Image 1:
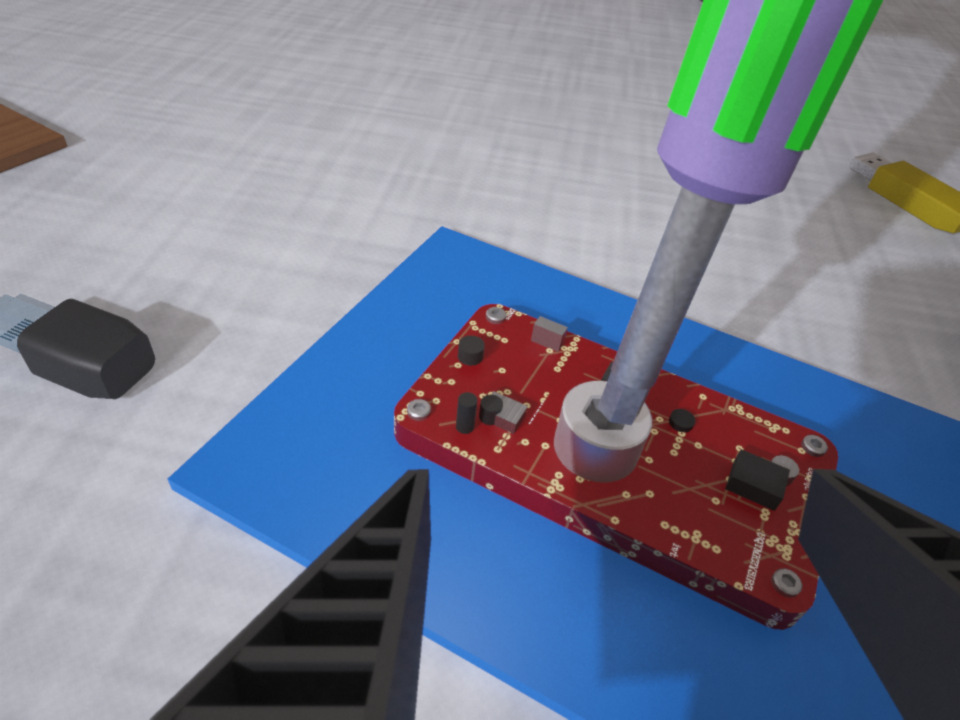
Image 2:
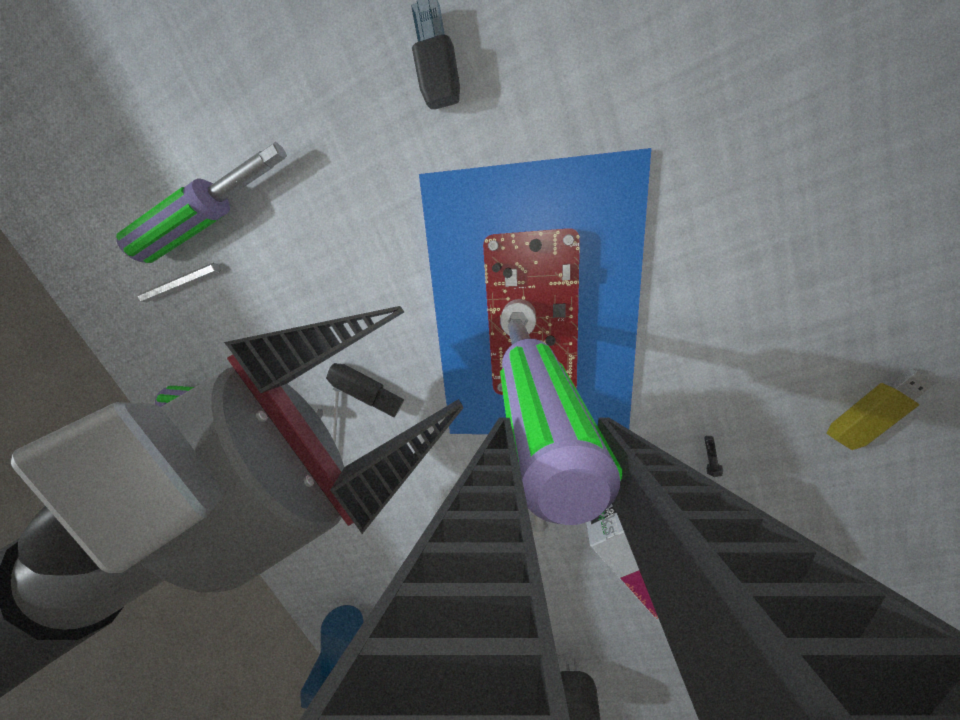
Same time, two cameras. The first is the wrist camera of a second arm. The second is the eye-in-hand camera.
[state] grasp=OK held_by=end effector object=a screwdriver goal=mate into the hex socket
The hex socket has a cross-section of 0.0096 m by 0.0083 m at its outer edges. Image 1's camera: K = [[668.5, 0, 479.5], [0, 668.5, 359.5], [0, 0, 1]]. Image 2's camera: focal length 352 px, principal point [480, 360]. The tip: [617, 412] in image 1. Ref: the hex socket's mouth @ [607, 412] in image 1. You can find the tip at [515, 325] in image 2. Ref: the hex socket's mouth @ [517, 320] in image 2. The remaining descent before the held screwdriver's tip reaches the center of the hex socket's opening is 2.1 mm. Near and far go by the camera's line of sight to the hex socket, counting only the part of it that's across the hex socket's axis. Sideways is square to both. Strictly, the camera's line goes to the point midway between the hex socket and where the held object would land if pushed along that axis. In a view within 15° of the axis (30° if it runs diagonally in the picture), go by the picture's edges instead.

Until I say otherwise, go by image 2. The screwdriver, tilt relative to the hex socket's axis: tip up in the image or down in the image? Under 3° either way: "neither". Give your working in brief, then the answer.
Tip at [515, 325]
50 mm back along its center line: [528, 362]
If it were straight, that would be at [507, 359]
The difference has a component of 2.4 px down in the image
At about 2.44 px/mm, that's 2.4 / 2.44 = 1.0 mm
Its tail end leans asin(1.0 / 50) = 1° that way, so its tip points up in the image
Answer: neither
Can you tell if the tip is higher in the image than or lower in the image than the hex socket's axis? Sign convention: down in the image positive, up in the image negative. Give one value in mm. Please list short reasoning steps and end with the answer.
Tip at [515, 325], hex socket at [517, 320]
Gap along the axis ≈ 2.1 mm
Pushed straight in, it lands at [516, 324]
Its miss has a component of 3.8 px down in the image
Scale that way ≈ 1.87 px/mm
Offset = 3.8 / 1.87 = 2.0 mm
Answer: 2.0
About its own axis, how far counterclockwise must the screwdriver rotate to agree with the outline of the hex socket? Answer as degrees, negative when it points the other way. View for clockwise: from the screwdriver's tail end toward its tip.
4
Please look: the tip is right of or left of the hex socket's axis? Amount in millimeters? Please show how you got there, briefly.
Tip at [515, 325], hex socket at [517, 320]
Gap along the axis ≈ 2.1 mm
Pushed straight in, it lands at [516, 324]
Its miss has a component of 1.7 px left
Scale that way ≈ 1.93 px/mm
Offset = 1.7 / 1.93 = 0.9 mm
Answer: 0.9 mm left
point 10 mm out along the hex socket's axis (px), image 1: [618, 378]
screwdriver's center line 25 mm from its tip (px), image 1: [660, 310]
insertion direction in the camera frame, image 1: [-0.08, 0.71, 0.70]
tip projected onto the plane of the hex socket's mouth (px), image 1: [615, 419]
